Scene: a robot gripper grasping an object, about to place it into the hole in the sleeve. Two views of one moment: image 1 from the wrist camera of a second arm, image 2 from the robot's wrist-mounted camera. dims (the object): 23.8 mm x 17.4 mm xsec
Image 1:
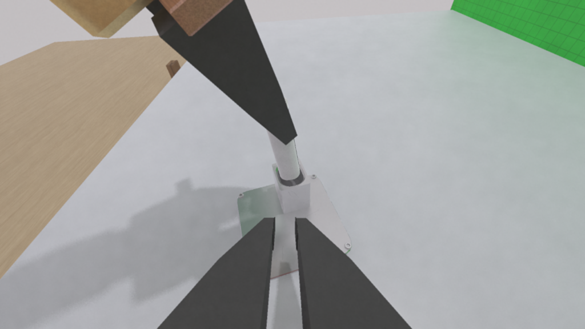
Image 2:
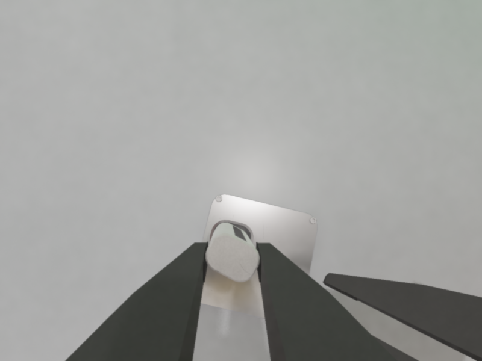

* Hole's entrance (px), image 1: [290, 173]
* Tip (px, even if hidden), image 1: [289, 169]
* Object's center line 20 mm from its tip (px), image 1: [286, 154]
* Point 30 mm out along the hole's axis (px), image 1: [288, 147]
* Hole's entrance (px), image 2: [231, 238]
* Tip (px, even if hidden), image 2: [230, 238]
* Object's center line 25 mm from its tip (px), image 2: [231, 243]
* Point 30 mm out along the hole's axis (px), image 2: [232, 239]
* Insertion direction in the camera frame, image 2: [-0.04, 0.20, 0.98]
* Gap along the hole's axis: 3.6 mm
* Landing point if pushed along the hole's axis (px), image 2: [230, 238]
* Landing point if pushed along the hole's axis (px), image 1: [290, 172]

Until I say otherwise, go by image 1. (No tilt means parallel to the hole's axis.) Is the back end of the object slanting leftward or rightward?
It slants leftward.

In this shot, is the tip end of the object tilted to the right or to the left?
It's tilted to the right.

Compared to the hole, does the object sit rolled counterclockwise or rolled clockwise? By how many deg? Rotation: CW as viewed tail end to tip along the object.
Clockwise, 14.3 deg

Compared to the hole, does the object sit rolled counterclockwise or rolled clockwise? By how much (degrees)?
Clockwise, 14.3 deg

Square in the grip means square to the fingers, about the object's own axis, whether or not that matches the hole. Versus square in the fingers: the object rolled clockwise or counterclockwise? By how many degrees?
Clockwise, 27.0 deg

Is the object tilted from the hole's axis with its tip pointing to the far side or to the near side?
Far side

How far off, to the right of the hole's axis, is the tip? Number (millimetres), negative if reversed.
-0.2

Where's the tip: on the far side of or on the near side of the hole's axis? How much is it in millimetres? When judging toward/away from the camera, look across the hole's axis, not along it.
Far side, 1.0 mm

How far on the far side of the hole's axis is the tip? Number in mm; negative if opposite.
1.0
